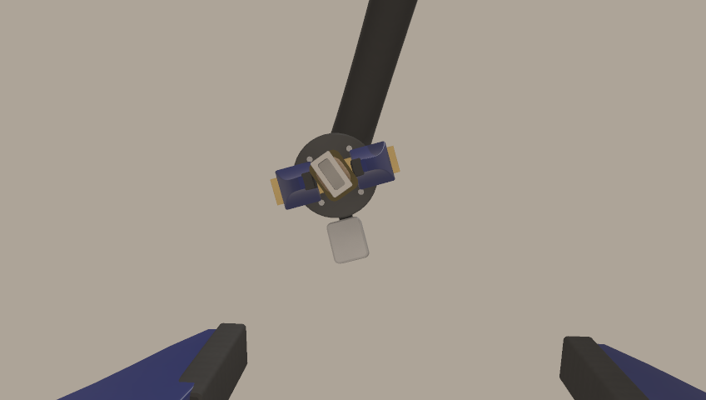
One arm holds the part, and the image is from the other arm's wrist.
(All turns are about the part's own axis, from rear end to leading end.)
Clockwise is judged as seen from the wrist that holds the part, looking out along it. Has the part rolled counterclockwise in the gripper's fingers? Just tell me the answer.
no
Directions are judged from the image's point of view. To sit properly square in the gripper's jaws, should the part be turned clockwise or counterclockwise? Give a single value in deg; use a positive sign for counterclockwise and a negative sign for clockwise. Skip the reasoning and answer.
-20
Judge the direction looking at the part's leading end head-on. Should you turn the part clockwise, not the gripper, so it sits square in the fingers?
yes
